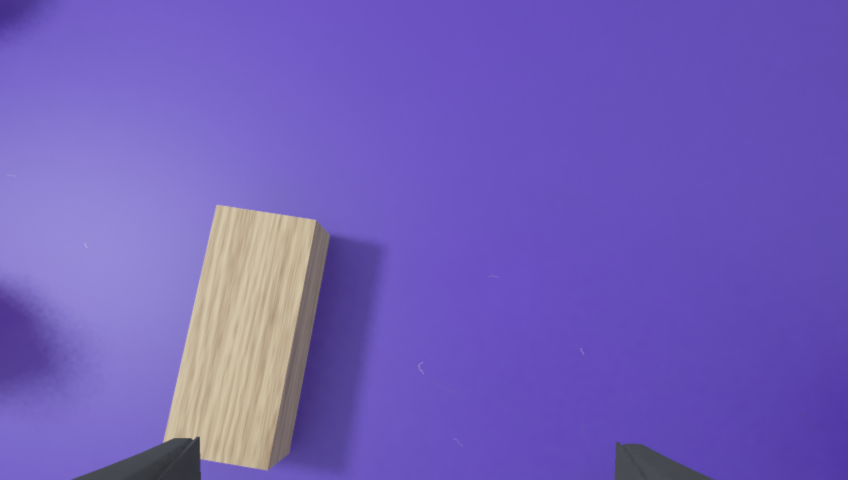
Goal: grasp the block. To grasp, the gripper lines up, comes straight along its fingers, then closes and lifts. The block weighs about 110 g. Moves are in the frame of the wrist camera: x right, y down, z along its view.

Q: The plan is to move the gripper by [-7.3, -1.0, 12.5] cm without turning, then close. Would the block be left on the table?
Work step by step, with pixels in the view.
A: Open fingertips: [144, 335] and [353, 337]
Their height above the table: 3.1 cm
Way in: clear.
The fingers overlap it by 0.8 cm from their tips.
Width at the pads: 4.7 cm
Once gripped, the pads press on it about 10° from head-on.
Weight: about 110 g
Center of mass: [253, 333]
The pads can hold that.
Answer: No.

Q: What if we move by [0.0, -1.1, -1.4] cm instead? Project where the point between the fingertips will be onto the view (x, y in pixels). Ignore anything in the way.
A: [404, 446]

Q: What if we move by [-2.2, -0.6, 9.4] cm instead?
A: [357, 359]

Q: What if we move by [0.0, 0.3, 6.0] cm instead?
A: [412, 409]

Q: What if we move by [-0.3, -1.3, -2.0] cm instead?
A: [386, 450]

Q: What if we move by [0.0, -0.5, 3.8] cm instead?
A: [410, 404]

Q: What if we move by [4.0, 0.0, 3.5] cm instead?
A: [552, 424]
